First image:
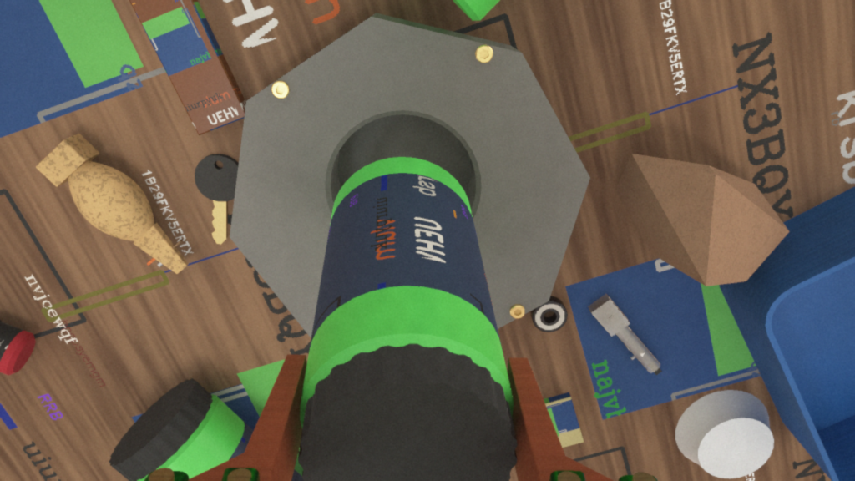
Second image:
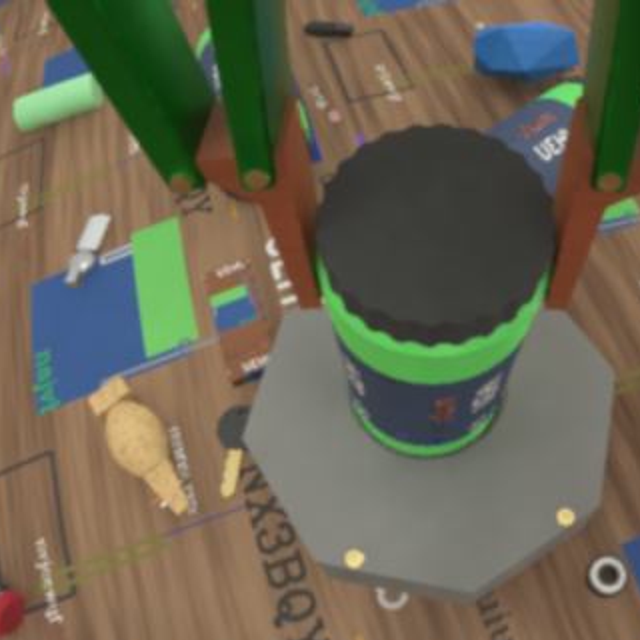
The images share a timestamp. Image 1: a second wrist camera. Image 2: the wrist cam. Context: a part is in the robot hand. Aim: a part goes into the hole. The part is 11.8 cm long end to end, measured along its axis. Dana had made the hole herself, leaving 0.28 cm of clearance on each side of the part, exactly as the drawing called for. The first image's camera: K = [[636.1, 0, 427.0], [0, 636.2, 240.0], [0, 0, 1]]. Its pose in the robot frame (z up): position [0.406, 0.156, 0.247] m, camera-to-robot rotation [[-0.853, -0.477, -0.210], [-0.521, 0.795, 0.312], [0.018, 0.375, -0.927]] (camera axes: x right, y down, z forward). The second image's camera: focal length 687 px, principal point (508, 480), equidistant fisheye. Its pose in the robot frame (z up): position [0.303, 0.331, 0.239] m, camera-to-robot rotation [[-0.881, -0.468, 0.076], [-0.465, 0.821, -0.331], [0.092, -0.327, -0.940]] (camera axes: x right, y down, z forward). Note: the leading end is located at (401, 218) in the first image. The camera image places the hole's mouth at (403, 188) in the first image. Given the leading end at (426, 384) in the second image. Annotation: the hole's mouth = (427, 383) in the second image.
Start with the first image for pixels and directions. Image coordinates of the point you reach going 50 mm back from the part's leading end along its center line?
(404, 293)
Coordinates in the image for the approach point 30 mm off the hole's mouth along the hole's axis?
(402, 213)
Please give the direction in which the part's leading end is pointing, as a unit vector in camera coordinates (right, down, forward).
[-0.05, -0.52, 0.85]
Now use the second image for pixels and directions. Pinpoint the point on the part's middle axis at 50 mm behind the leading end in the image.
(429, 333)
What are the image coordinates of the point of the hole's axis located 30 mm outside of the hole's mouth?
(426, 345)
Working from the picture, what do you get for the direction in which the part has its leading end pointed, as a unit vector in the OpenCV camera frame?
[-0.13, 0.17, 0.98]
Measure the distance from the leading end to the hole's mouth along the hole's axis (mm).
14 mm
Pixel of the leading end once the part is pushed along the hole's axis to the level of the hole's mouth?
(426, 401)
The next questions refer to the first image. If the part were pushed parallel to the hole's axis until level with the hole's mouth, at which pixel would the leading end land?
(402, 206)
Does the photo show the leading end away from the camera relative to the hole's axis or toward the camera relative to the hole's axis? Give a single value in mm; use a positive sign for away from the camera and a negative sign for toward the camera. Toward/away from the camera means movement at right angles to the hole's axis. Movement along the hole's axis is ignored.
8
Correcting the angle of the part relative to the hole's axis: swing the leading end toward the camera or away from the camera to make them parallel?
away
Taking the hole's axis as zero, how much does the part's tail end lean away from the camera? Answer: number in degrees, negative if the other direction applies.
9
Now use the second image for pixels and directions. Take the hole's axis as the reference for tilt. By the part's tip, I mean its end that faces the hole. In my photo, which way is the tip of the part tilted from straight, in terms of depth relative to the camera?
Away from the camera
